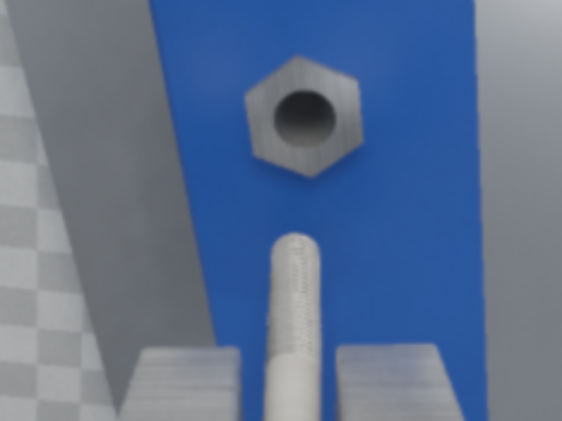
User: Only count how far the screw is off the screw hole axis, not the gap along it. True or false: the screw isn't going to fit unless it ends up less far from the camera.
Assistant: True
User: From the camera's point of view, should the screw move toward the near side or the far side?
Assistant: Toward the near side.
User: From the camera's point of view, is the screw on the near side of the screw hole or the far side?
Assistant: The far side.
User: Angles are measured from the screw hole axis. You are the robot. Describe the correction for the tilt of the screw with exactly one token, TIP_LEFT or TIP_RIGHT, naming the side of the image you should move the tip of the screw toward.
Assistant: TIP_LEFT
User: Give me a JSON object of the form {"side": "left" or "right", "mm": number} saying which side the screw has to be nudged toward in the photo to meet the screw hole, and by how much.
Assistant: {"side": "right", "mm": 1.8}
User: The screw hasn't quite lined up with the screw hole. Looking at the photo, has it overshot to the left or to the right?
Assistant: It has overshot to the left.
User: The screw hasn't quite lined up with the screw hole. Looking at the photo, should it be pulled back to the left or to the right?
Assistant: It should be pulled back to the right.
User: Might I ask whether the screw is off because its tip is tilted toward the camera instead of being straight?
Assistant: Yes
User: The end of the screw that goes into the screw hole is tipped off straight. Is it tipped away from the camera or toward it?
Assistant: toward
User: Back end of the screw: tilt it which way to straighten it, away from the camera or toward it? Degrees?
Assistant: Toward the camera, 4°
